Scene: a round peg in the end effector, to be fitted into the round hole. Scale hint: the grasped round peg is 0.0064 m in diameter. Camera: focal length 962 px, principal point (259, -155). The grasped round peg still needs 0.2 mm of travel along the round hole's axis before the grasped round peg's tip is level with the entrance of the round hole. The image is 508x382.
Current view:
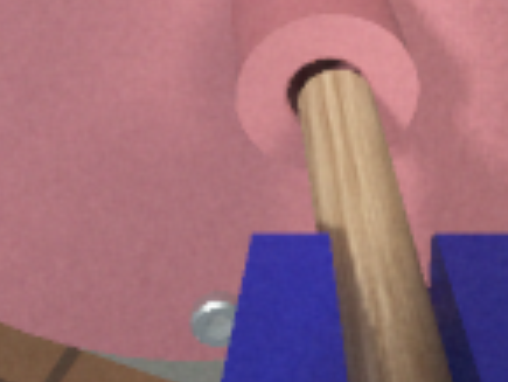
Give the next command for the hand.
Move the round peg 1 mm left and 1 mm towards the camera. Then slide it straight in.
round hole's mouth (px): (327, 95)
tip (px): (336, 102)
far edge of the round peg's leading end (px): (342, 133)
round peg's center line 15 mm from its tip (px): (363, 231)
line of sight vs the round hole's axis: 35°
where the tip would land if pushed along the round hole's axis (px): (336, 101)
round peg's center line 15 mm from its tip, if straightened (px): (364, 231)
